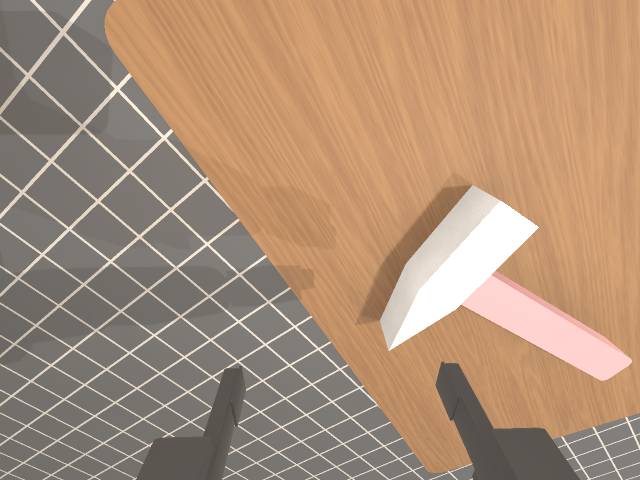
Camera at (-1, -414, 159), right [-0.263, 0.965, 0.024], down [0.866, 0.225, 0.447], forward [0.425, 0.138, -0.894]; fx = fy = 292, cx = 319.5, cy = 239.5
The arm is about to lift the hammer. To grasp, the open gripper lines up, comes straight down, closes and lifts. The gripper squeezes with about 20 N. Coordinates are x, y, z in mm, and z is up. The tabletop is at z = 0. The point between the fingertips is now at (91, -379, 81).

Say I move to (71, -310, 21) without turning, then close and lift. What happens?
It's held firmly, and lifts cleanly.

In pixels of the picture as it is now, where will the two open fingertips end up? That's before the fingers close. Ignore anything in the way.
(391, 284) and (521, 281)

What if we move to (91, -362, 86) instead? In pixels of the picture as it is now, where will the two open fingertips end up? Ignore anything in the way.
(284, 397) and (482, 392)

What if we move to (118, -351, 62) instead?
(299, 390) and (449, 386)

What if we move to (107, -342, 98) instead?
(325, 462) and (526, 456)

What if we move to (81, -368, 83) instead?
(274, 371) and (476, 366)

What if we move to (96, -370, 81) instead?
(263, 389) and (451, 384)

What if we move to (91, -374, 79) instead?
(255, 375) and (445, 371)

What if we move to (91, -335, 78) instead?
(350, 388) and (529, 384)
